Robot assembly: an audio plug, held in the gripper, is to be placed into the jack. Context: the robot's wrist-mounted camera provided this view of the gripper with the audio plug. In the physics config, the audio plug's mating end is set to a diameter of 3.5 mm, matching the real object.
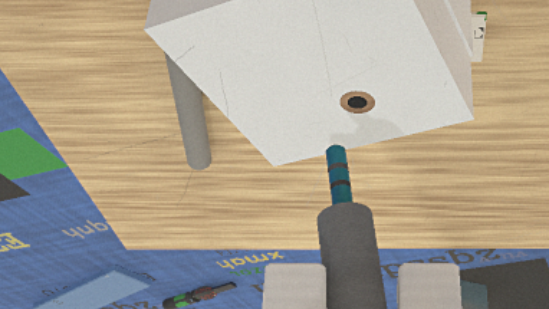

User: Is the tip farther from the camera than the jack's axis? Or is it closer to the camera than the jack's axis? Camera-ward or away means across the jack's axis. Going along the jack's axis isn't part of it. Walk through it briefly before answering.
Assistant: Tip at [335, 148], jack at [357, 102]
Gap along the axis ≈ 14.7 mm
Pushed straight in, it lands at [339, 82]
Its miss has a component of 18.5 px closer to the camera
Scale that way ≈ 3.46 px/mm
Offset = 18.5 / 3.46 = 5.3 mm
Answer: Closer
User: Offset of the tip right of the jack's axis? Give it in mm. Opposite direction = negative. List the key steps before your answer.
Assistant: Tip at [335, 148], jack at [357, 102]
Gap along the axis ≈ 14.7 mm
Pushed straight in, it lands at [339, 82]
Its miss has a component of 19.3 px left
Scale that way ≈ 5.38 px/mm
Offset = 19.3 / 5.38 = 3.6 mm
Answer: -3.6
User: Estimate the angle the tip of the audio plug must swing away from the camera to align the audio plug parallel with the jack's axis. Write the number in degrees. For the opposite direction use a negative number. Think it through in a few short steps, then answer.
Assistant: If it were straight, the audio plug would be seen about 55° from end-on
It's seen about 54° from end-on
Its back end leans 55 - 54 = 1° closer to the camera, so its tip points farther from the camera
Answer: -1
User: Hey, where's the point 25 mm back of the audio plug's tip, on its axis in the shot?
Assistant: [352, 277]
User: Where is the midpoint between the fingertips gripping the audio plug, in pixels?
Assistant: [362, 276]
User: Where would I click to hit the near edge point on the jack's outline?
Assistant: [357, 95]
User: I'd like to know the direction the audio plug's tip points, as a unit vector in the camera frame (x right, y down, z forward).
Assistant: [-0.13, -0.85, 0.51]
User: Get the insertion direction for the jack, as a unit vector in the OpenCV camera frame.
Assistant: [0.03, -0.87, 0.50]
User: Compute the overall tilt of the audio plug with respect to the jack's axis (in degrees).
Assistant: 9°
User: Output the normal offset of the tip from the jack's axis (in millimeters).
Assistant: 6.4 mm
